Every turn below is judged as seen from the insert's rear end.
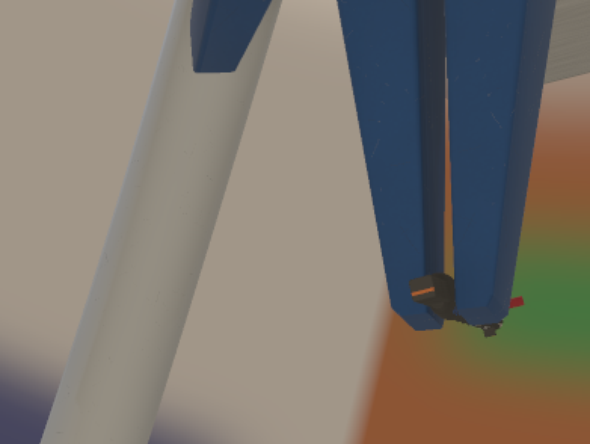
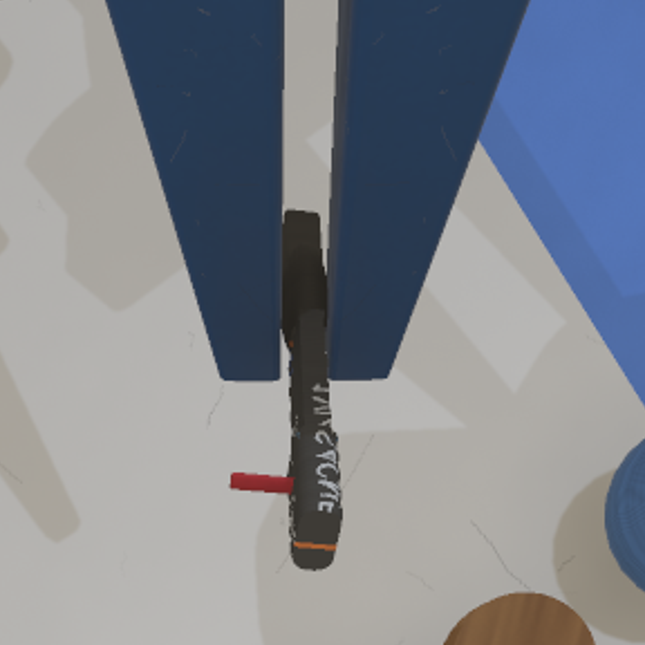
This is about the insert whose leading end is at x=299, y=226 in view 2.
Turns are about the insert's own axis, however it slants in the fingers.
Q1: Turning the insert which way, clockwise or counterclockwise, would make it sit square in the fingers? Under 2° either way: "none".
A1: counterclockwise
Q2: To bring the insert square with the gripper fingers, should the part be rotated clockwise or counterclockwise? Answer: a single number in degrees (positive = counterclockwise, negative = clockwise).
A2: 7.7
